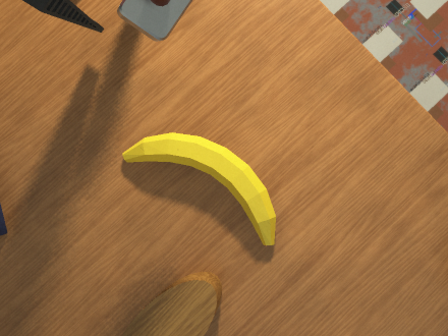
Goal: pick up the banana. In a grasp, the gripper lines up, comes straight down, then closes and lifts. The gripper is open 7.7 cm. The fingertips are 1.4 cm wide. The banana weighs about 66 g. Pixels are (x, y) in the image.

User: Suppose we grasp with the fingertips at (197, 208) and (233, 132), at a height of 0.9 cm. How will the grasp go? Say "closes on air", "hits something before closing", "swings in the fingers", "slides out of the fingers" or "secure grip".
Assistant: secure grip
